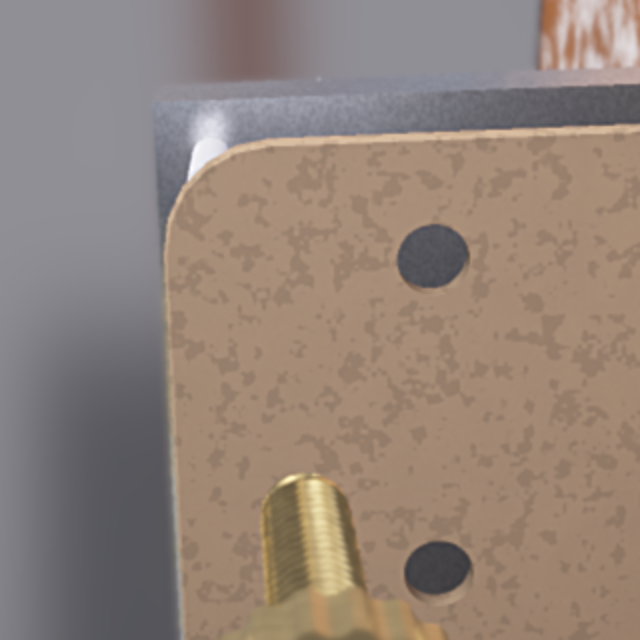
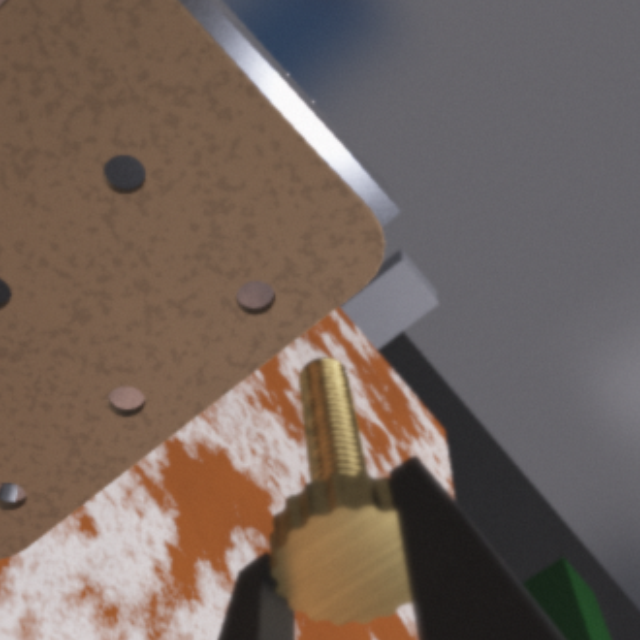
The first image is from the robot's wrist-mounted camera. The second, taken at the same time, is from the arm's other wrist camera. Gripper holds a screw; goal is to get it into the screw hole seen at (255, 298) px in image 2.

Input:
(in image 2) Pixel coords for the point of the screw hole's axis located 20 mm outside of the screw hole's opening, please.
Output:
(260,348)
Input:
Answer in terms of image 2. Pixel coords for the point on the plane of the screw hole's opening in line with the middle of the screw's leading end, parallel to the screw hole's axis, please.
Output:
(291,226)
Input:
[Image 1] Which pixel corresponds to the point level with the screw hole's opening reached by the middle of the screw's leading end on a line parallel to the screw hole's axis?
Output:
(290,327)
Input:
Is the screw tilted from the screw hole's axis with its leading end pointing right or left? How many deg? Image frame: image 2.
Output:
1.7° right
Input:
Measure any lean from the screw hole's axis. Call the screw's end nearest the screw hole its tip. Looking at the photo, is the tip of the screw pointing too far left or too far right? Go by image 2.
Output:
It's pointing too far right.
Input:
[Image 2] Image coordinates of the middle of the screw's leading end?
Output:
(323,376)
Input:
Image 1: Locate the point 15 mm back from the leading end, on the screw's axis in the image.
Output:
(316,598)
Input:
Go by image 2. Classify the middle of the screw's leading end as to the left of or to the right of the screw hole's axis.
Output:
Right
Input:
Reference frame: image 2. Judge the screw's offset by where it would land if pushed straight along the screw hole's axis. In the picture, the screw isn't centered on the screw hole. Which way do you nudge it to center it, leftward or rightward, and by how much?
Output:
Leftward, 10.2 mm
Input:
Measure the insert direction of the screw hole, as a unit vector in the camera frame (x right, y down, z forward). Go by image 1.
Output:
[0.01, -0.19, 0.98]
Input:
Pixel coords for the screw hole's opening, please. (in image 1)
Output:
(433,259)
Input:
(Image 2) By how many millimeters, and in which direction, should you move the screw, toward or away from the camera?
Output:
16.2 mm away from the camera
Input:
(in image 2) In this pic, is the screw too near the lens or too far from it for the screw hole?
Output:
Too near
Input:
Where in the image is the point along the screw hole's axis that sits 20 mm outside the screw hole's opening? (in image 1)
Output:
(455,306)
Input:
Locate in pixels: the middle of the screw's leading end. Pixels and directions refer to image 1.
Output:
(305,513)
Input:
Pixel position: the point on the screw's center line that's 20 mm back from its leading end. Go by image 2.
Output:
(337,466)
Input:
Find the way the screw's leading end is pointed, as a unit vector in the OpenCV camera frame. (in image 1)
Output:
[-0.02, -0.21, 0.98]
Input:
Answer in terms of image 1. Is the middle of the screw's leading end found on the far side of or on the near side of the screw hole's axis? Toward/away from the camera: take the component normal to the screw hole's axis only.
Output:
Far side
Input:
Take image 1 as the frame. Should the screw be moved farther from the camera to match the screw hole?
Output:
No
